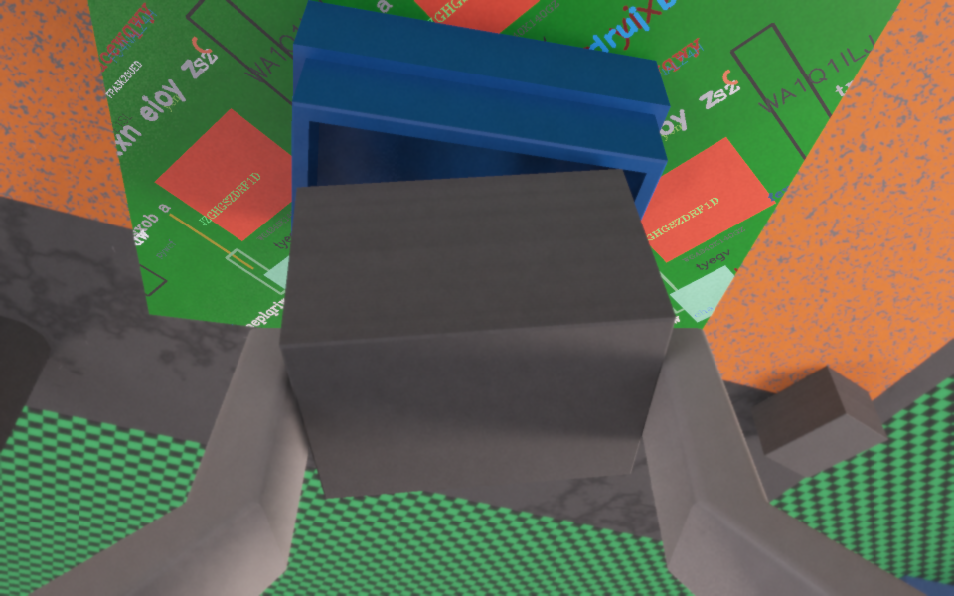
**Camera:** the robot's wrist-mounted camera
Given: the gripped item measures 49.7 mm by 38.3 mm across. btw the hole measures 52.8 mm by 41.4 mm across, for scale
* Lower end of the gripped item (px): [463, 266]
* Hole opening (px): [460, 245]
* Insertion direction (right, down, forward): [0.00, -0.73, 0.69]
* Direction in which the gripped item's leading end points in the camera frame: [-0.09, -0.73, 0.68]
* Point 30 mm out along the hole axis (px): [456, 384]
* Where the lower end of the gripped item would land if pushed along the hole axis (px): [463, 251]
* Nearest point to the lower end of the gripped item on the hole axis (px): [460, 260]
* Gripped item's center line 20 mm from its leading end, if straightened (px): [461, 357]

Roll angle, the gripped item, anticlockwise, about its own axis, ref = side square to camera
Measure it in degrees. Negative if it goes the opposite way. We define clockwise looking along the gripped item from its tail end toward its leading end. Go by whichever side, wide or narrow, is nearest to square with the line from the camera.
-4

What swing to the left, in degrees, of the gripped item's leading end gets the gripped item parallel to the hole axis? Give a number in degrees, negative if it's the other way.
-5

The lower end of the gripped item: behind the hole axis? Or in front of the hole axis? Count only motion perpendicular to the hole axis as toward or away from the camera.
Behind

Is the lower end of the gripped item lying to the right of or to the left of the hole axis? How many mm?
Right, 0.5 mm

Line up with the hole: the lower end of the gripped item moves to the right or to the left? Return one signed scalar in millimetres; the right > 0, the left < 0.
-0.5

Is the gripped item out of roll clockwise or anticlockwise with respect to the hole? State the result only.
Anticlockwise

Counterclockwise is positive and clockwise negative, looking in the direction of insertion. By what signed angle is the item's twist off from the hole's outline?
+10°
